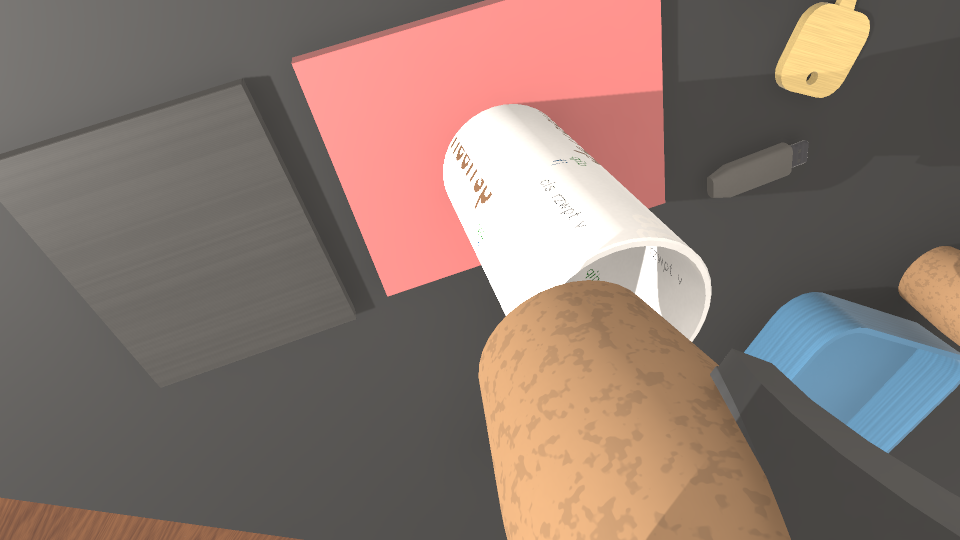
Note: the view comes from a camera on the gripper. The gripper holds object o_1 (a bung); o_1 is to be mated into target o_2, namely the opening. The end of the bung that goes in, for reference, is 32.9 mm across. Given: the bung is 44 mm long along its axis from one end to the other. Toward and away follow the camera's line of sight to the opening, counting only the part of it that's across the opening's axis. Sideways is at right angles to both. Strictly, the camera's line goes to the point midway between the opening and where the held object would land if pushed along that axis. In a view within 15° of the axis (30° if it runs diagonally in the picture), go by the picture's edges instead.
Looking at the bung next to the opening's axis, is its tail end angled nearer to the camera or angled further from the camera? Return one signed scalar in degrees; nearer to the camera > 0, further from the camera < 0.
2

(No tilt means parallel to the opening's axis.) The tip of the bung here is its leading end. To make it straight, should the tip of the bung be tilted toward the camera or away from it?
The tip should be tilted 2° toward the camera.
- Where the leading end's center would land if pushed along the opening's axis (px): (540, 309)
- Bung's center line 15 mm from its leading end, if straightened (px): (612, 435)
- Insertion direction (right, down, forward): [-0.26, -0.55, 0.80]
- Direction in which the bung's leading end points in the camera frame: [-0.24, -0.52, 0.82]

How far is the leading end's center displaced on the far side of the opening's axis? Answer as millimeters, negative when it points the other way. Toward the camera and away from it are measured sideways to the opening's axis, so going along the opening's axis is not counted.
-14.0

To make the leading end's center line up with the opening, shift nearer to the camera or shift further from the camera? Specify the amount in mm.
14.0 mm further
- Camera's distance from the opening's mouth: 10.6 cm
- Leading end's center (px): (568, 358)
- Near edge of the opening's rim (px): (586, 266)
